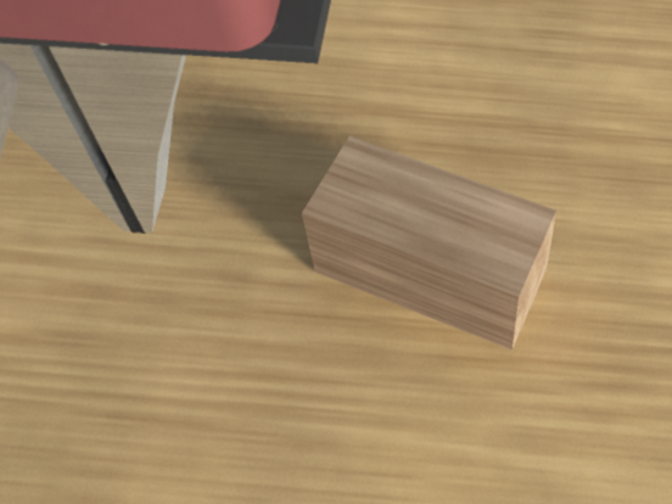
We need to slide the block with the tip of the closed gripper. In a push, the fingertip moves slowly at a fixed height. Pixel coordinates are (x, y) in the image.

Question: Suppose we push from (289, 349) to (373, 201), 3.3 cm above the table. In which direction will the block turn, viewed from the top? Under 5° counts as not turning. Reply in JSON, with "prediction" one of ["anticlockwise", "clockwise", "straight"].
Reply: {"prediction": "clockwise"}
